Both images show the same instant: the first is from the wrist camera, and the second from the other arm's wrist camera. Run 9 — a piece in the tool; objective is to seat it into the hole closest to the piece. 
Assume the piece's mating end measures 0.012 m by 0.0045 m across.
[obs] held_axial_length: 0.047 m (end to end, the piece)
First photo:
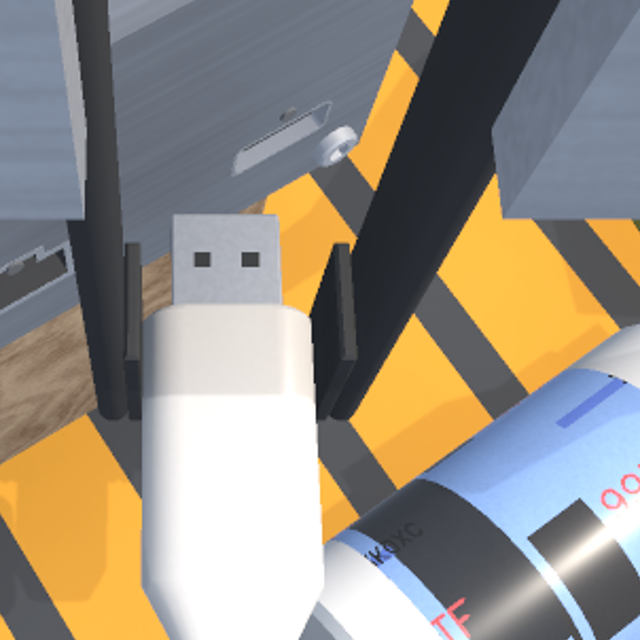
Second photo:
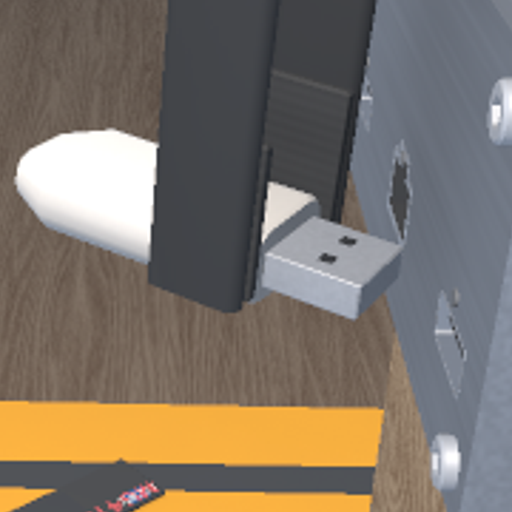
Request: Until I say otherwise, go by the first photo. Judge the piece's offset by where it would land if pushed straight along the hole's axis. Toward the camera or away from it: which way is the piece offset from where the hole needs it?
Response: Toward

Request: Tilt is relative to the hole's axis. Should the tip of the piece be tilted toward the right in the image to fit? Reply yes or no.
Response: no

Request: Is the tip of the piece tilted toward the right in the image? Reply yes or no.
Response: yes

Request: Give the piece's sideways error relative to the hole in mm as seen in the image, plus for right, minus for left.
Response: -11 mm

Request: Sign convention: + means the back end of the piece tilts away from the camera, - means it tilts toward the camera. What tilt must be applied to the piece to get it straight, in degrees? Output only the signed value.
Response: +15

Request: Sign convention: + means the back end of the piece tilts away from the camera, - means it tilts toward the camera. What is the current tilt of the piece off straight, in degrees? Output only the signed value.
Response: -15
